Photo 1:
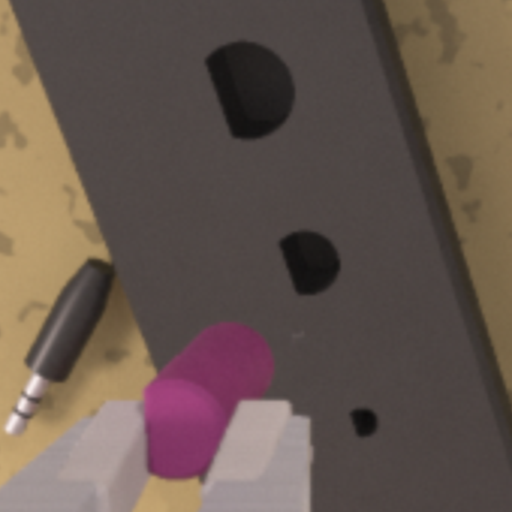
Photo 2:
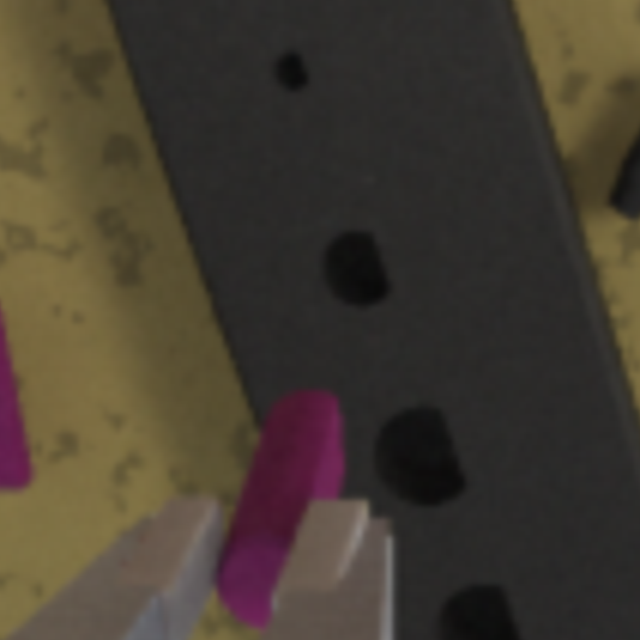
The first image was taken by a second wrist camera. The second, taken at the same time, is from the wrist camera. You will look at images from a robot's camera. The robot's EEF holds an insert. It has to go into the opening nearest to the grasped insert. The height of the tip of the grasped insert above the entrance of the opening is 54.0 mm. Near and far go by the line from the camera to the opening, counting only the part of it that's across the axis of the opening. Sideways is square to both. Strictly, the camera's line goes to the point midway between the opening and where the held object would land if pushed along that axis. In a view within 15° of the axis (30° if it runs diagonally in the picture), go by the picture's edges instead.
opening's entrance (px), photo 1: [306, 263]
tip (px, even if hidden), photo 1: [231, 363]
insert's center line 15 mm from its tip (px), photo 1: [205, 394]
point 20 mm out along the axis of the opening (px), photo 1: [289, 303]
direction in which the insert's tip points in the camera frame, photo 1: [0.01, -0.17, 0.98]
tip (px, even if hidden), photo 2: [314, 431]
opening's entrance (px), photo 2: [360, 268]
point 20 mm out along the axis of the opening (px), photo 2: [338, 308]
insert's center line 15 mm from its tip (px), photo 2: [293, 503]
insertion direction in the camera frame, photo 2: [0.00, -0.31, 0.95]
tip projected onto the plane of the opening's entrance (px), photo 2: [377, 295]
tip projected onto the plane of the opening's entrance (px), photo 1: [290, 240]
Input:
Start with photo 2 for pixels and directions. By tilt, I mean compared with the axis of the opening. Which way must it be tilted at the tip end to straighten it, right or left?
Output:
right
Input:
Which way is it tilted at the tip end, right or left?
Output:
left
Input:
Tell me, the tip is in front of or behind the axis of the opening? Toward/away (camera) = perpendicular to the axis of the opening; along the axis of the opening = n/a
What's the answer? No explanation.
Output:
behind
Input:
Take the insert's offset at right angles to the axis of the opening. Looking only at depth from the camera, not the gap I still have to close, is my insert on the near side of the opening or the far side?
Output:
It's on the far side.
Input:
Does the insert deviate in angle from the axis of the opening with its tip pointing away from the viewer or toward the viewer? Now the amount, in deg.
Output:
7 degrees toward
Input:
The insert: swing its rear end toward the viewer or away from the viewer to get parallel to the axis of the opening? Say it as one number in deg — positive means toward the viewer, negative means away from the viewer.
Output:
7
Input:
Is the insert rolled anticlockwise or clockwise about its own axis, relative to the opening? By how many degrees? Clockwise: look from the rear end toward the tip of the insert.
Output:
17 degrees clockwise
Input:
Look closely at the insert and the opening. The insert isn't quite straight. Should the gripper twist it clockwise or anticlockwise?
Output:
anticlockwise
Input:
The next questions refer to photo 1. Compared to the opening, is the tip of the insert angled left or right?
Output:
Right.
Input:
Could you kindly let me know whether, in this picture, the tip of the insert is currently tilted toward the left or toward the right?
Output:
The tip is tilted toward the right.
